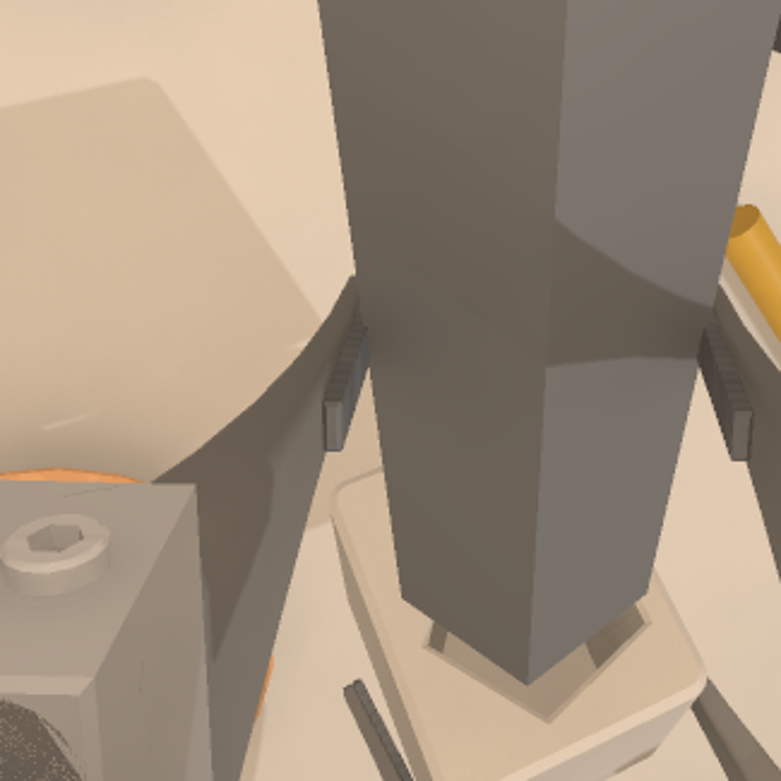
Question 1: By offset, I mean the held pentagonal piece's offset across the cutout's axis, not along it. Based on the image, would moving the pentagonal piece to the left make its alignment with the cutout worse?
Yes

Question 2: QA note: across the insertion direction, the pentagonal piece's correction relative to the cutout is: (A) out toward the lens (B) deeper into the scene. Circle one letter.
B

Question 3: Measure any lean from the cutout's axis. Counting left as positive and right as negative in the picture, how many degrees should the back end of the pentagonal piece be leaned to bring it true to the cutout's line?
-4°

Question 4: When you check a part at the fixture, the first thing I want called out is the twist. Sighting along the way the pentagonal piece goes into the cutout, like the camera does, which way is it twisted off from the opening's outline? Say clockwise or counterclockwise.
clockwise

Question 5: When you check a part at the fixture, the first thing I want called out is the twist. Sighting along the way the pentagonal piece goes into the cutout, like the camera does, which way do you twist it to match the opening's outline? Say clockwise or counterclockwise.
counterclockwise

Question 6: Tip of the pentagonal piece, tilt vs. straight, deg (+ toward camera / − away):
6°

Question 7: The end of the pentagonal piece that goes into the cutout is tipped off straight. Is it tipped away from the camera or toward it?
toward

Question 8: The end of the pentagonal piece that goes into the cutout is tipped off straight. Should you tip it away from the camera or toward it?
away
